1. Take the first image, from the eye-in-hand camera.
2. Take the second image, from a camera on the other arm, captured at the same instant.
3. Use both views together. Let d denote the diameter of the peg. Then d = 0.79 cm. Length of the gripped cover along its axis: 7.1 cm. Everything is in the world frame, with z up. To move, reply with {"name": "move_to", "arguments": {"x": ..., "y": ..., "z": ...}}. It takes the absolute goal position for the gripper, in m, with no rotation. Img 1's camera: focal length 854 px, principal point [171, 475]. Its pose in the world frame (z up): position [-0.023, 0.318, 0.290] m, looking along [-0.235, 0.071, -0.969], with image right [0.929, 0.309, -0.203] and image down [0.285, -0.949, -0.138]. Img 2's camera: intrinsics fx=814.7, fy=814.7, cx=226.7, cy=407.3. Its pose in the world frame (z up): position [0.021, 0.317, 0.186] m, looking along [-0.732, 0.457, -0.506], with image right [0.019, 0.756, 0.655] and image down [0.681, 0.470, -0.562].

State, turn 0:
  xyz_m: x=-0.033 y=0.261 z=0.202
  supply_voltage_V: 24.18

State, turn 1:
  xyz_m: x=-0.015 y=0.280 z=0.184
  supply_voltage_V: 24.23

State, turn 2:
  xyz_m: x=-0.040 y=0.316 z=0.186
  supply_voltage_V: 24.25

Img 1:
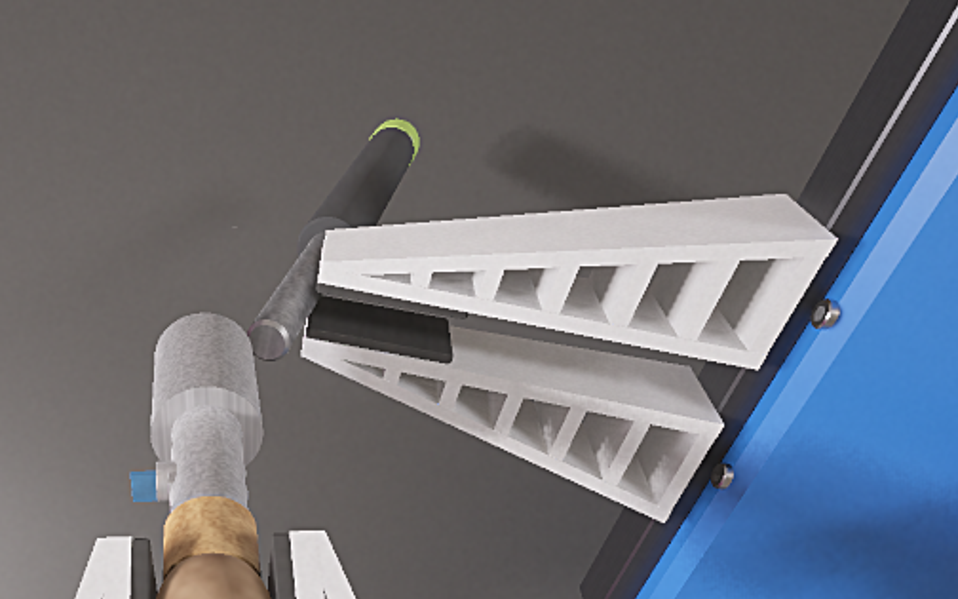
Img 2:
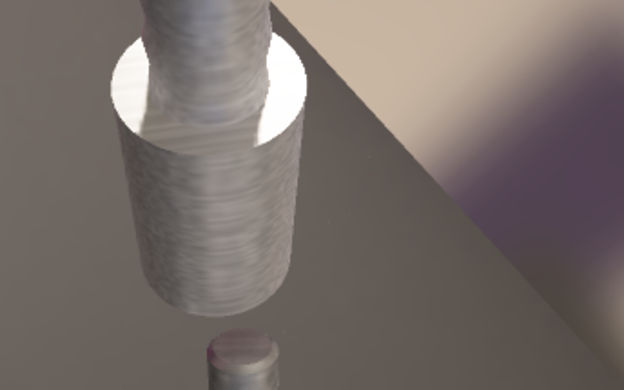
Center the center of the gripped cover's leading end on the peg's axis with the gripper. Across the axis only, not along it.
{"name": "move_to", "arguments": {"x": -0.031, "y": 0.318, "z": 0.188}}

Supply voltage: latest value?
24.25 V
